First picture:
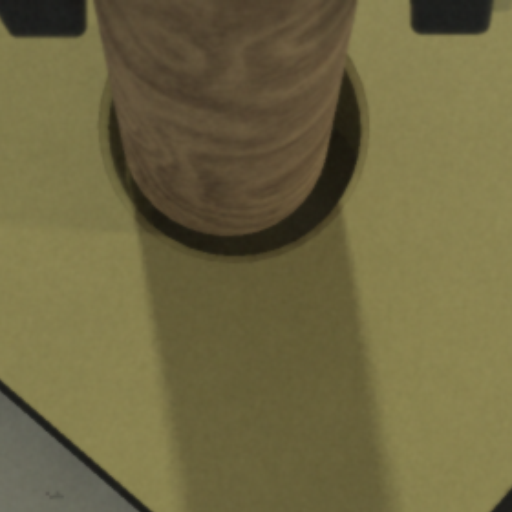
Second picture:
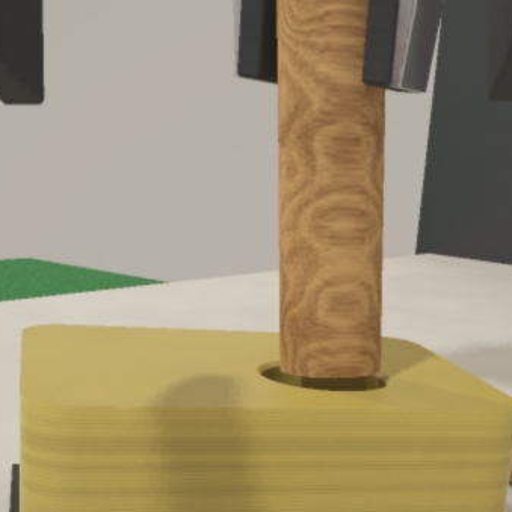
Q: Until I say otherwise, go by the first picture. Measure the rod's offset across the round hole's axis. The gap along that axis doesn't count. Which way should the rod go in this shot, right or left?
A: It should go right.
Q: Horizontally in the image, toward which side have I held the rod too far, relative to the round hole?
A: The left.
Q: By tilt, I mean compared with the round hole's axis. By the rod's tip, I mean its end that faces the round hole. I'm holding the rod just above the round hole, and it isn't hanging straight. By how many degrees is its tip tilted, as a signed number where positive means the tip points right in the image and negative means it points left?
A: -5.3°
